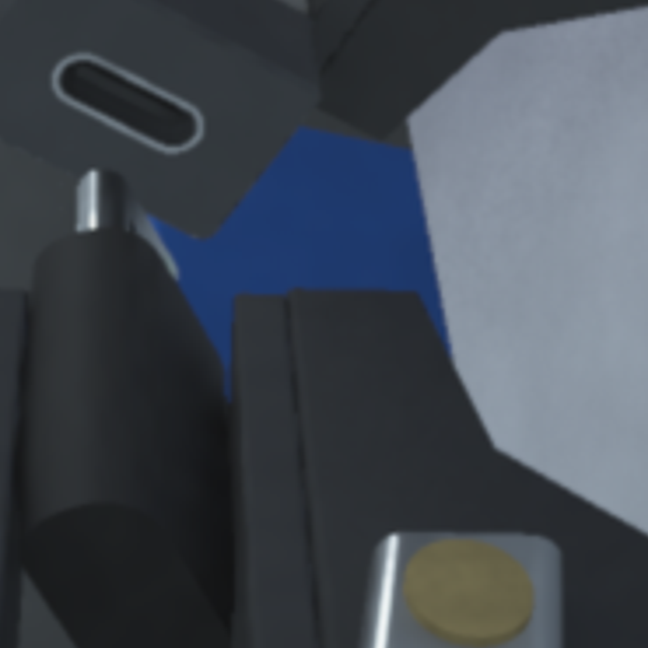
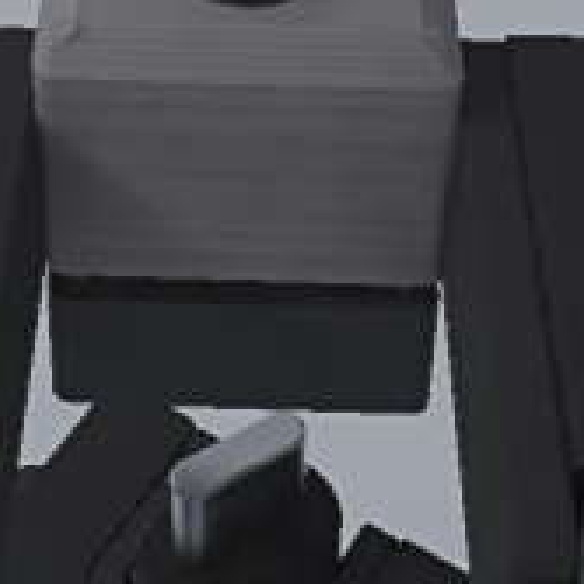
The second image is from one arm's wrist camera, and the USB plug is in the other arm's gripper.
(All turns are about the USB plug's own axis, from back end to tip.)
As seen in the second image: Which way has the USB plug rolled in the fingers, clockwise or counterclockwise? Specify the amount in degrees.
clockwise, 26 degrees

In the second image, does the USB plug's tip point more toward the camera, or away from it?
toward
